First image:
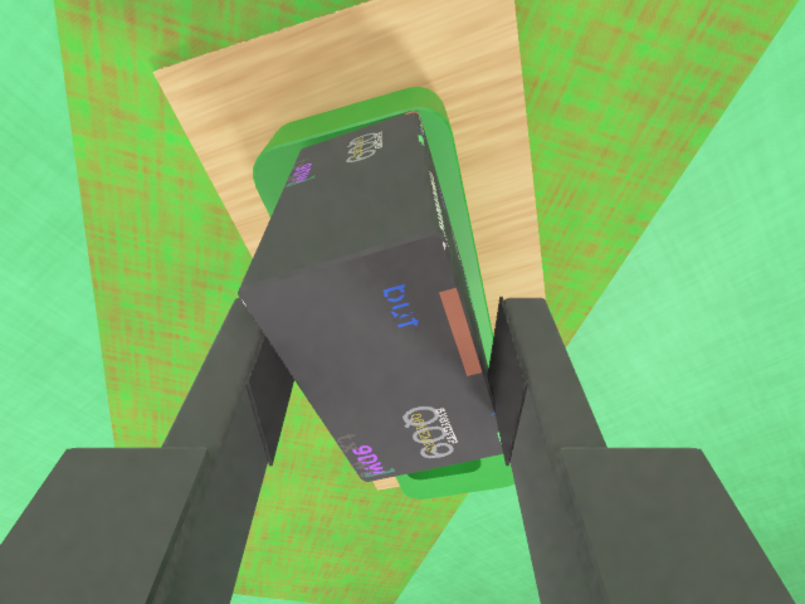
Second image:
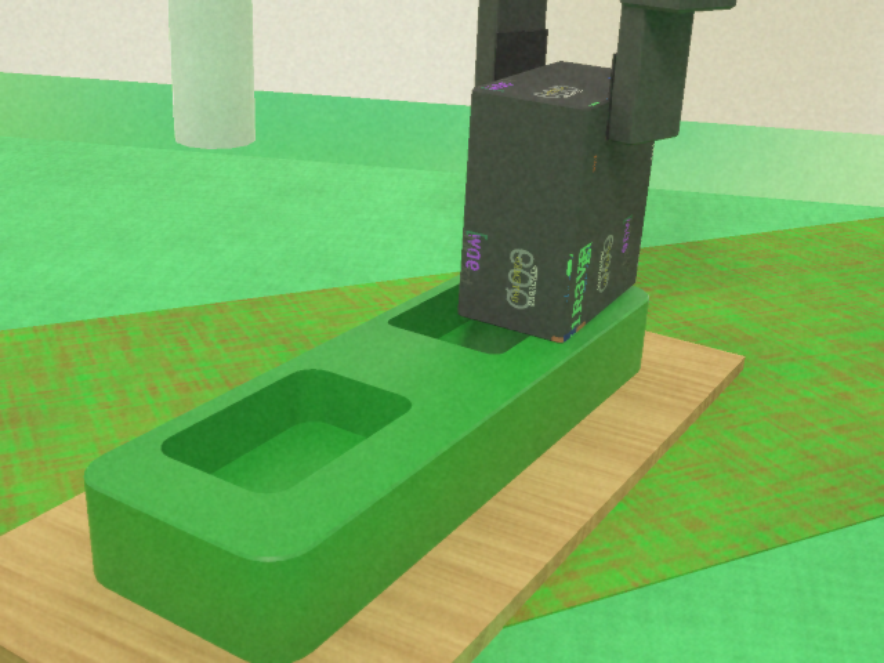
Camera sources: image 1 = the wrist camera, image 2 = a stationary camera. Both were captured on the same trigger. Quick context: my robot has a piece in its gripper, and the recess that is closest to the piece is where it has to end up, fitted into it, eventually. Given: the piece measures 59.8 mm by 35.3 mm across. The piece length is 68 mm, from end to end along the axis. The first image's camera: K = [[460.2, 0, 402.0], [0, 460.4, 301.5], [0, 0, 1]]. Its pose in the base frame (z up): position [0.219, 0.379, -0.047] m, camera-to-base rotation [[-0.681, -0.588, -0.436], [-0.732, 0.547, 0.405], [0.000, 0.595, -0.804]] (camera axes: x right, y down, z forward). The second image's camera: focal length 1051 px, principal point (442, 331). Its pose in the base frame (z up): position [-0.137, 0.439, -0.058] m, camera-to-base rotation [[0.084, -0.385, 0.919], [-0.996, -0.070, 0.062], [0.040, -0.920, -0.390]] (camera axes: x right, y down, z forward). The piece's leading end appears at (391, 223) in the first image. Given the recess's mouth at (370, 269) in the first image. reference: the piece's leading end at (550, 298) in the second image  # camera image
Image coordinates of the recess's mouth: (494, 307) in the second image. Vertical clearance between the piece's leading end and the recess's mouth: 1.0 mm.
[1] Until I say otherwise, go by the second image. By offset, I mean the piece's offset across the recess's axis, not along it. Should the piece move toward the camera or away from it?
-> toward

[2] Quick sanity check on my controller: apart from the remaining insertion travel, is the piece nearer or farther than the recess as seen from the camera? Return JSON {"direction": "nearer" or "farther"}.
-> {"direction": "farther"}

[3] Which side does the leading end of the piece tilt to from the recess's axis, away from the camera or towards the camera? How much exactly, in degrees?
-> 1° away

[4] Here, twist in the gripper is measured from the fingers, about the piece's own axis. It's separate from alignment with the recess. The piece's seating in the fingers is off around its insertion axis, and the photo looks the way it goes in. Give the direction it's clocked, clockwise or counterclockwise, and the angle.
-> counterclockwise, 18°

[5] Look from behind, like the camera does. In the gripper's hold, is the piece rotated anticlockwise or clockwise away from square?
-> It's rotated anticlockwise by 18 degrees.

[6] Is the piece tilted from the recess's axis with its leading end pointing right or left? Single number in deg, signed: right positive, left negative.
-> -1

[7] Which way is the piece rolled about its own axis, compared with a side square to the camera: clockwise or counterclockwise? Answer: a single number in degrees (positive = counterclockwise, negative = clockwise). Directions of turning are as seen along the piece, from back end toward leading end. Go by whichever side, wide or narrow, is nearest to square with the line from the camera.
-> -23

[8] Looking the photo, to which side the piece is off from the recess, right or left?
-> Right

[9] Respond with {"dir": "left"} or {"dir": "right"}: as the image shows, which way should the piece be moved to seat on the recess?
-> {"dir": "left"}

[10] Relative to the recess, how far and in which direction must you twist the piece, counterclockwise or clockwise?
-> Twist it 3° clockwise.

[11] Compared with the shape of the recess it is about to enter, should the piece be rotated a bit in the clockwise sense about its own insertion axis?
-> Yes
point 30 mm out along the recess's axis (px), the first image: (364, 326)
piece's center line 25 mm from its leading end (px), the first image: (391, 266)
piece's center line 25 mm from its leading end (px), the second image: (558, 222)
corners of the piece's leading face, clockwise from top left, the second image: (457, 315), (541, 260), (634, 283), (561, 344)
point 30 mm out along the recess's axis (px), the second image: (500, 213)
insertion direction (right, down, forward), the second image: [-0.04, 0.92, 0.39]
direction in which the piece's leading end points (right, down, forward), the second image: [-0.05, 0.91, 0.41]
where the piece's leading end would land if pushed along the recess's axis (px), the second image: (550, 301)
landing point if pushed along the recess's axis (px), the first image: (391, 221)

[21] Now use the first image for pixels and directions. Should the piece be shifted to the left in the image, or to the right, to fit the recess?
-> It should be shifted to the left.

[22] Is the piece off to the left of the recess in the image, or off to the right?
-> It's off to the right.
